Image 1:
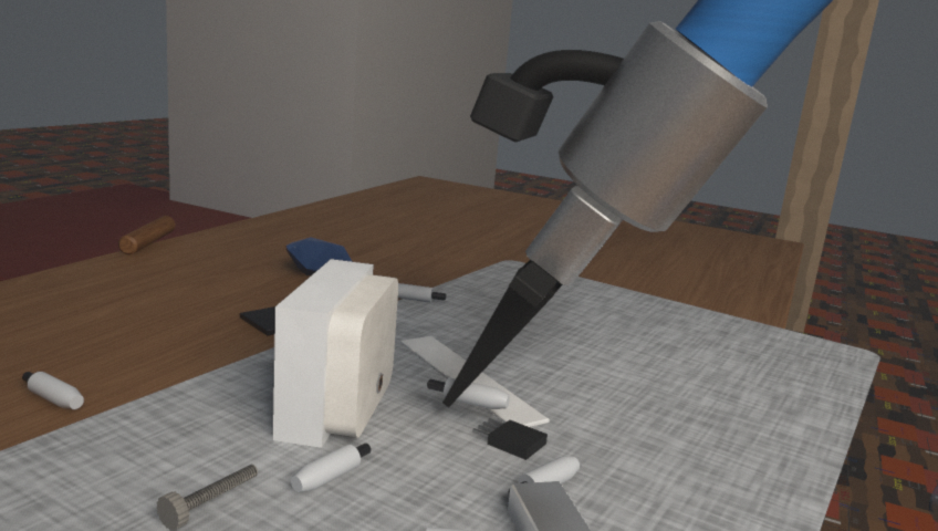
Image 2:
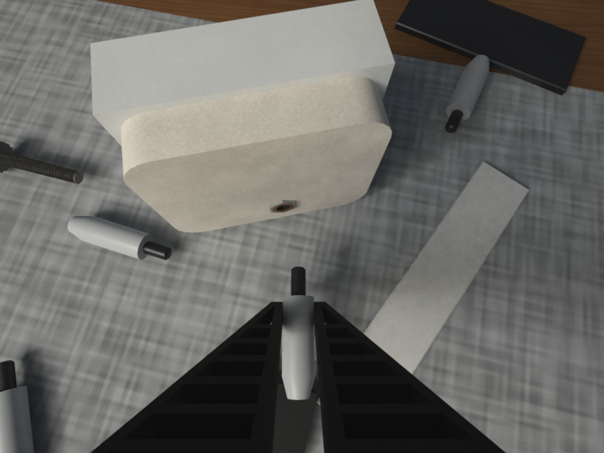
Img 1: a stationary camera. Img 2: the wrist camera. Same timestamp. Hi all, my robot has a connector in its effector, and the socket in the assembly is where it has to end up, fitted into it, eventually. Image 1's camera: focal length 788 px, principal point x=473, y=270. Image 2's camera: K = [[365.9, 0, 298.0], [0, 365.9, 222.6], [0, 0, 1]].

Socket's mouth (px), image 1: x=380, y=383
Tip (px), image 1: x=428, y=383
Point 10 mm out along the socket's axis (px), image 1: x=398, y=385
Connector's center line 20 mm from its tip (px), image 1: x=463, y=391
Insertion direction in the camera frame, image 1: [-0.99, -0.12, 0.10]
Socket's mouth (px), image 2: x=283, y=208
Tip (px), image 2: x=298, y=267
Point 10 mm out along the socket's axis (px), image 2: x=287, y=231
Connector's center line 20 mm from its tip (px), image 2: x=298, y=322
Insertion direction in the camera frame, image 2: [-0.20, -0.93, 0.30]
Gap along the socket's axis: 25.8 mm
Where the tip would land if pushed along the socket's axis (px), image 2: x=285, y=204
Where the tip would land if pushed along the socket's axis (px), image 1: x=381, y=376
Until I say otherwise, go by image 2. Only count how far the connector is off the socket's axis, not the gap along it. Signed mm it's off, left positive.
-1.1 mm
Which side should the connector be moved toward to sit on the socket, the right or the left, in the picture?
left
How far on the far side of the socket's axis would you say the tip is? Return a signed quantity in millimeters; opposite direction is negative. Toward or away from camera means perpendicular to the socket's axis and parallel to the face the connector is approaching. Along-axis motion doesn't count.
-3.1
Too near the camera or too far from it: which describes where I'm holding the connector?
Too near the camera.
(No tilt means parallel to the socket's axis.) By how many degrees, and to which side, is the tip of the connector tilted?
11° to the right
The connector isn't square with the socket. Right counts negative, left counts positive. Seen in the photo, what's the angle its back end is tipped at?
11°
